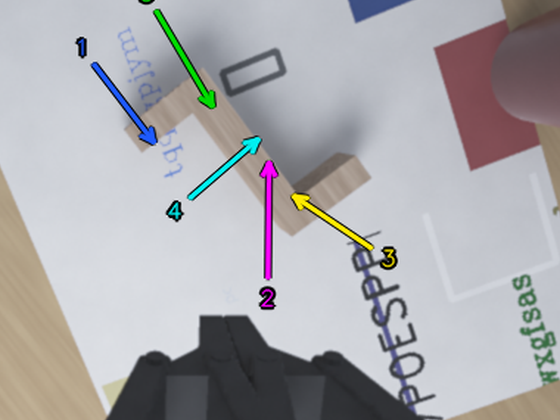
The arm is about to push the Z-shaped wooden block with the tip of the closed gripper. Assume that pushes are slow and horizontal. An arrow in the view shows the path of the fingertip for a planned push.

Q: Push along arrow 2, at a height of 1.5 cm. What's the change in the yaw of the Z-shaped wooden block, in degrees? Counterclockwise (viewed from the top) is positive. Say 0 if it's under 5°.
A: 24
